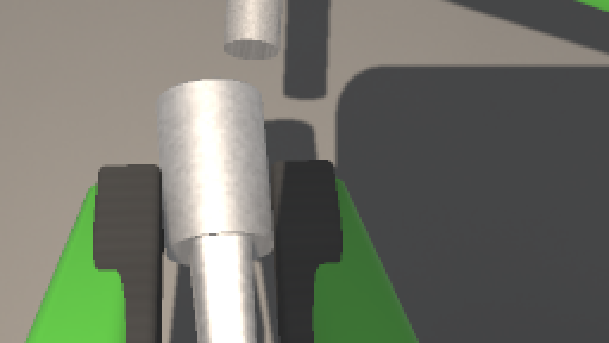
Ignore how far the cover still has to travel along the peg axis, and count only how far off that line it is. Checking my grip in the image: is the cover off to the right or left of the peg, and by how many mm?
Left, 4.1 mm
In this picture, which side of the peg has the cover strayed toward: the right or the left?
It has strayed toward the left.
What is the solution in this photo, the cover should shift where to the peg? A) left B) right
B
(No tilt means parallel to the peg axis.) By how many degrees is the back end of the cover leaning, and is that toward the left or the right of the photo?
8°, toward the right.
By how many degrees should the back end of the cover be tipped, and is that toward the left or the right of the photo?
8°, toward the left.
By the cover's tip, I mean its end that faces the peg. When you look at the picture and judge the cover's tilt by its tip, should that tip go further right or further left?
The tip should go further right.
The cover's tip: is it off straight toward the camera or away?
Away, by 4°.
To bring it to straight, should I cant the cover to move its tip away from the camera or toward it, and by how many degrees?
Tip toward the camera, 4°
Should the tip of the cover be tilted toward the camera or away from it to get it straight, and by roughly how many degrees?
Toward the camera, 4°
